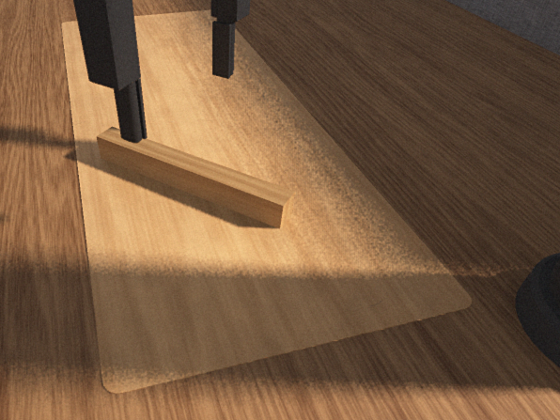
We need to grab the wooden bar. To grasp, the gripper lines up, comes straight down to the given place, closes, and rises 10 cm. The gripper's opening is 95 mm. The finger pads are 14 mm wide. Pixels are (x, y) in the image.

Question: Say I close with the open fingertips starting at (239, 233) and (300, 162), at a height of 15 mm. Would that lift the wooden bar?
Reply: Yes
